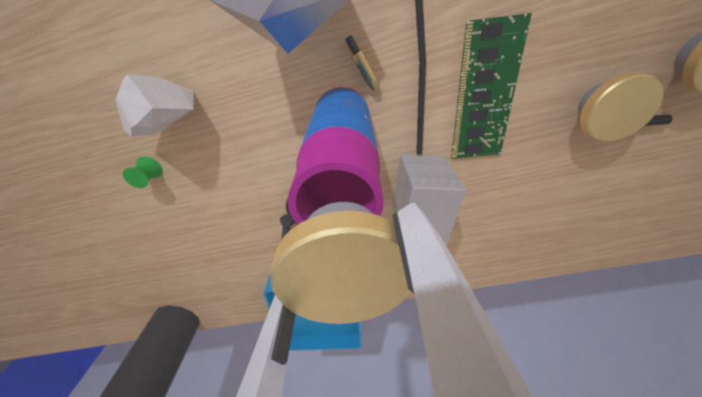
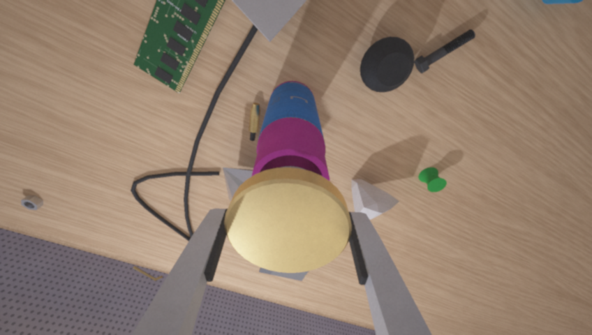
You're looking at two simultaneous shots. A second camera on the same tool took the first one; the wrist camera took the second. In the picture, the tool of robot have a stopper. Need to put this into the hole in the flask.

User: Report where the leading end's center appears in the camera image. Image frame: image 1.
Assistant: (341, 231)
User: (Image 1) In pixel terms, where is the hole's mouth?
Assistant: (335, 205)
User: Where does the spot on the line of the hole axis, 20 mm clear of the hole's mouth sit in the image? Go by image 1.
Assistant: (333, 238)
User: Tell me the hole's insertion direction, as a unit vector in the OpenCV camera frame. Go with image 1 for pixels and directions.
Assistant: [0.00, -0.55, 0.84]
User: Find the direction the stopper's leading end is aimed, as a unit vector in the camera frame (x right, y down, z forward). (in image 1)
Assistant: [-0.07, -0.57, 0.82]
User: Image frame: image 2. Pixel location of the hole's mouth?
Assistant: (290, 183)
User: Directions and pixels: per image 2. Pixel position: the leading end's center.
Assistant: (290, 193)
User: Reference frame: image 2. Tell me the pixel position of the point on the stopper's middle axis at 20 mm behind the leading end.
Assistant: (287, 225)
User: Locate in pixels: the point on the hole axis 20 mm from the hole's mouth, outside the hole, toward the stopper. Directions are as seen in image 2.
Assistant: (289, 212)
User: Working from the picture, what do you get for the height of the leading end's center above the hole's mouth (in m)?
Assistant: 0.0127 m
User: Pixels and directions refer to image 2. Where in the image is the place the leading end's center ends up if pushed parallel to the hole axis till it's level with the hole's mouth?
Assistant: (291, 176)
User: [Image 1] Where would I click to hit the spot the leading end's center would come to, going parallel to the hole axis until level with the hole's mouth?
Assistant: (342, 211)
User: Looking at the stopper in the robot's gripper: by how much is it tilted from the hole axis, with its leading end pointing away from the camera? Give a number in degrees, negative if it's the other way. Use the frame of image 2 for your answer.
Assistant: 4
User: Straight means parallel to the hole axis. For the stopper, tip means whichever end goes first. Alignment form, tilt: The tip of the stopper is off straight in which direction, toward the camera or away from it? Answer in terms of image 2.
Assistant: The tip is off straight by 4° away from the camera.
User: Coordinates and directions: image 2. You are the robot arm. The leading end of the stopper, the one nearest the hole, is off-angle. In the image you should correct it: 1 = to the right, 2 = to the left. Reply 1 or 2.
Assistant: 2
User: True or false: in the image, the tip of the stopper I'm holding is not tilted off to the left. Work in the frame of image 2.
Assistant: True
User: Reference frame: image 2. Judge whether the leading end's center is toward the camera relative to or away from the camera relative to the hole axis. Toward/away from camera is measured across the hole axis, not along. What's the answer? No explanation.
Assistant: toward
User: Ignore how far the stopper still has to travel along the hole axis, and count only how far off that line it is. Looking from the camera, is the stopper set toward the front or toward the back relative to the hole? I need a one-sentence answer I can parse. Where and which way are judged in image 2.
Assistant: It is set toward the front.
